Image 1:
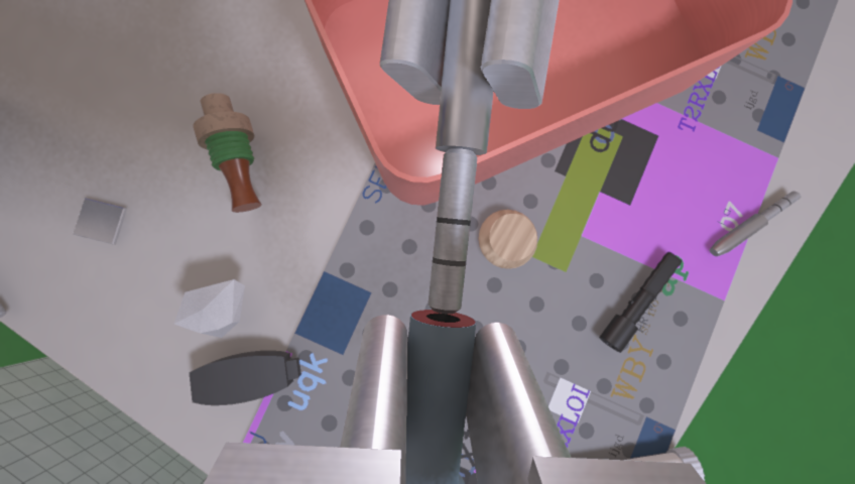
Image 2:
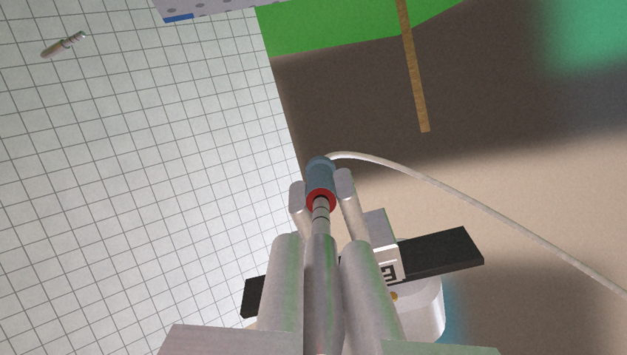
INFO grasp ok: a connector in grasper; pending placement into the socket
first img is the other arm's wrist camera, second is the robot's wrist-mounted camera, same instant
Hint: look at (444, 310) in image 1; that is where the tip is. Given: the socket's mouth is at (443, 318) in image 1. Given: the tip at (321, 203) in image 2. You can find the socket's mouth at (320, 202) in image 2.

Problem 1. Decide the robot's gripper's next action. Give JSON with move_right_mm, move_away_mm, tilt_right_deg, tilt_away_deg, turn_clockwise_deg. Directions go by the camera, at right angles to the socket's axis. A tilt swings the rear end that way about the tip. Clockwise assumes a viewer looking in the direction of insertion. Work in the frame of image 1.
{"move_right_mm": 0.0, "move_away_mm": 0.0, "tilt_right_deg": 0, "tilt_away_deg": 0, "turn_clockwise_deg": 0}
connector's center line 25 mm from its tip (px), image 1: (458, 178)
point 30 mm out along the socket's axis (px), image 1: (460, 158)
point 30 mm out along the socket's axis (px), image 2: (321, 244)
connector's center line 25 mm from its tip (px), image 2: (321, 237)
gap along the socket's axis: 1 mm
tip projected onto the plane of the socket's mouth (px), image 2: (321, 202)
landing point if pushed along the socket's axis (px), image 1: (443, 318)

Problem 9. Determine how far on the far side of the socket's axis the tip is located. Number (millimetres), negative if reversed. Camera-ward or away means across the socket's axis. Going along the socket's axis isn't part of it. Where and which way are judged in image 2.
0
